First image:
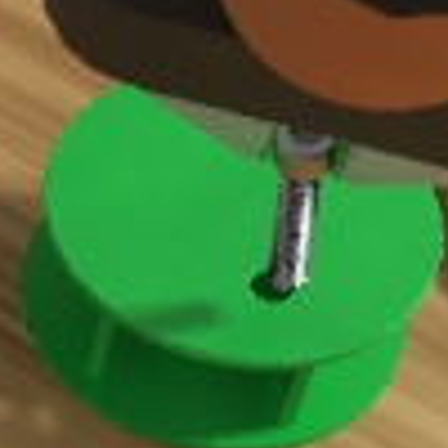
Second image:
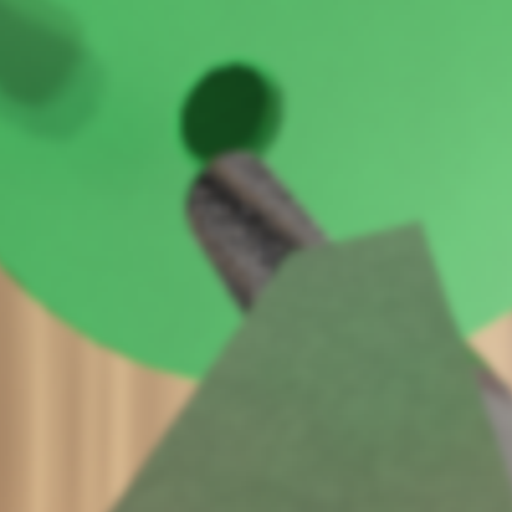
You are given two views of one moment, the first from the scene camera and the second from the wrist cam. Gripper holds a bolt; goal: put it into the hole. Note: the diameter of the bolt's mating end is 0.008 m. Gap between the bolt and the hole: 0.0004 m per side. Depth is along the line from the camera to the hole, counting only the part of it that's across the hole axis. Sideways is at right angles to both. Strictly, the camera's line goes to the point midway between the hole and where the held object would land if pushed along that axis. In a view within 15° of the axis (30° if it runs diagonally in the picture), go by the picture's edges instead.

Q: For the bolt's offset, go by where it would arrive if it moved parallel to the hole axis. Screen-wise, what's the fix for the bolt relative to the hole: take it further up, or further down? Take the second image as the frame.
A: Take it further up on the screen.
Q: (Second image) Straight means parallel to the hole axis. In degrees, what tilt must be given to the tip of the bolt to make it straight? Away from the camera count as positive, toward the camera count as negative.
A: -10°
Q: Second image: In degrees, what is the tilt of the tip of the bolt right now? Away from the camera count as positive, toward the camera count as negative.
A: +10°
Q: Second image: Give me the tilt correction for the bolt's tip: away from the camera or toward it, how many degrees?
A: Toward the camera, 10°
